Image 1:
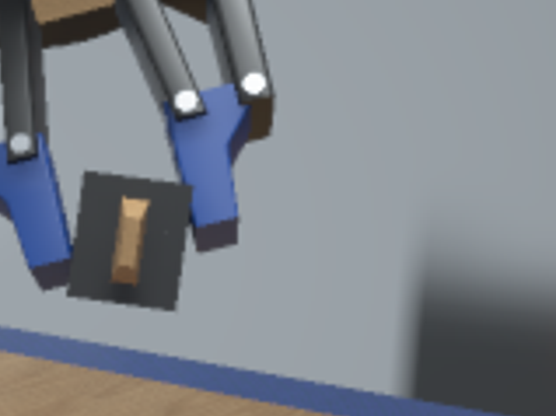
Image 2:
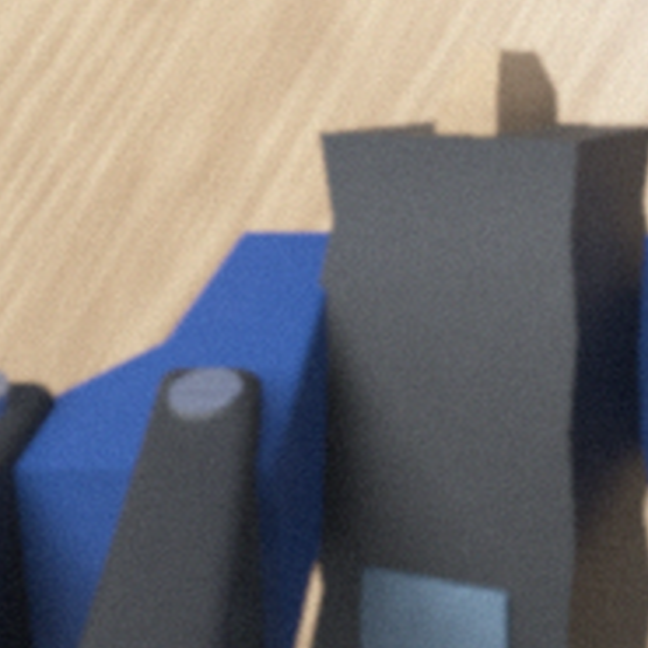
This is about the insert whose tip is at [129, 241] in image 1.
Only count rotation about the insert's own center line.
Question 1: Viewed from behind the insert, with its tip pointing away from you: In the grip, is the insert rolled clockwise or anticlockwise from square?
anticlockwise
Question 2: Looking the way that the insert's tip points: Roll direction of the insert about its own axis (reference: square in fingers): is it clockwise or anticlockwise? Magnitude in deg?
21.7 deg anticlockwise
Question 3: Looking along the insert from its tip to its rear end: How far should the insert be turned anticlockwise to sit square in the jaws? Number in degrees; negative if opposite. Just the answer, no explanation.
21.7
